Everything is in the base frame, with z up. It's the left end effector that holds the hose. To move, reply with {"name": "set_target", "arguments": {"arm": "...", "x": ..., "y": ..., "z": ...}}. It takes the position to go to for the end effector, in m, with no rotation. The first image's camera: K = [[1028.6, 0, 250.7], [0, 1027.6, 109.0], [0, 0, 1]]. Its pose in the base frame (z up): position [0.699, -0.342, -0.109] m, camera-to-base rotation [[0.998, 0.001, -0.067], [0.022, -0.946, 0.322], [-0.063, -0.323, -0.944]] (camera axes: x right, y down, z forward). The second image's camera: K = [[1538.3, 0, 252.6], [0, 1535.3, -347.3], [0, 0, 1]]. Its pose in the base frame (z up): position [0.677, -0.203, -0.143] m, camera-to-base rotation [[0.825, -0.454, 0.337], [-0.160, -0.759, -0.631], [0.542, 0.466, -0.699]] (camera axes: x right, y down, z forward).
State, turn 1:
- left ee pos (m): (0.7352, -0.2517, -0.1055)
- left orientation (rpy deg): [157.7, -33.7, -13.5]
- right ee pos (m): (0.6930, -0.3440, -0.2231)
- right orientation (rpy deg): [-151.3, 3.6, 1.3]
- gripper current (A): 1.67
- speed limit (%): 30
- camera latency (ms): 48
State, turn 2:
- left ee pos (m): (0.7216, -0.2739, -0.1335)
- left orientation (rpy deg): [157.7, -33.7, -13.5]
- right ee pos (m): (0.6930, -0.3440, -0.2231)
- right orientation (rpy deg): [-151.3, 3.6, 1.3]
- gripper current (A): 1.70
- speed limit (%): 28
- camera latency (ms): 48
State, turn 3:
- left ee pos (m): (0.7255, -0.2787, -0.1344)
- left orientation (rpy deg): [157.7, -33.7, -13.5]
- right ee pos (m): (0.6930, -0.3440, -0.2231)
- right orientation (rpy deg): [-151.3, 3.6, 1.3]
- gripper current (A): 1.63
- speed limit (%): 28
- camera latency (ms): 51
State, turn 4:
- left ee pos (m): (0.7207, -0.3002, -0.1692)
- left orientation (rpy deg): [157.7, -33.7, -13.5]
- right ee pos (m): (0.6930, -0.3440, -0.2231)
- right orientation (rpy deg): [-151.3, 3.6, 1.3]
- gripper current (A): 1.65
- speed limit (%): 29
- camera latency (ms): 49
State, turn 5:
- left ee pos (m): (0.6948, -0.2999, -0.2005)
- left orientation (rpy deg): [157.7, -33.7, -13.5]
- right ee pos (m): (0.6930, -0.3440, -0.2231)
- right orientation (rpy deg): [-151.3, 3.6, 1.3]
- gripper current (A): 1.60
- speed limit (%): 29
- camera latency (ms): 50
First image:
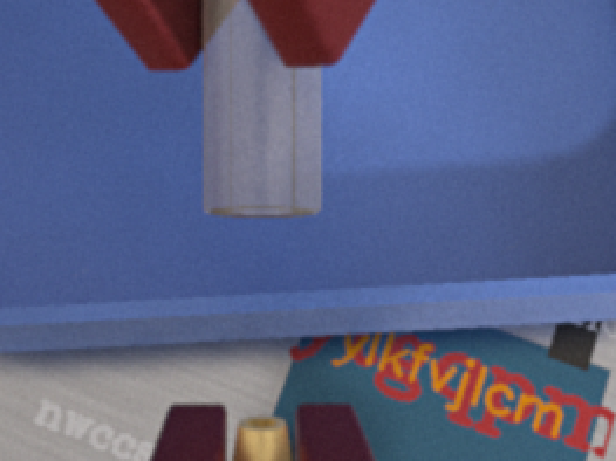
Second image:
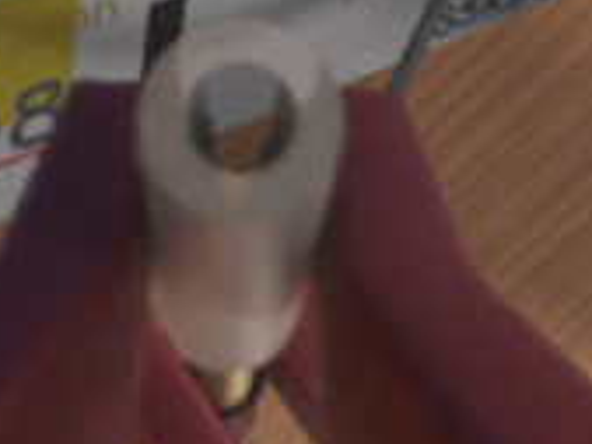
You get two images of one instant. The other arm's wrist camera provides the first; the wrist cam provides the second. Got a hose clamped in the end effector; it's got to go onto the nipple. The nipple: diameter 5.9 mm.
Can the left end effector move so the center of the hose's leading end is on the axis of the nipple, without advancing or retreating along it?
{"name": "set_target", "arguments": {"arm": "left", "x": 0.6948, "y": -0.2999, "z": -0.2005}}
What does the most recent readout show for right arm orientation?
[-151.3, 3.6, 1.3]
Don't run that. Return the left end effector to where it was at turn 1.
{"name": "set_target", "arguments": {"arm": "left", "x": 0.7352, "y": -0.2517, "z": -0.1055}}
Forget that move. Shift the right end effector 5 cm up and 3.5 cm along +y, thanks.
{"name": "set_target", "arguments": {"arm": "right", "x": 0.6930, "y": -0.3090, "z": -0.1731}}
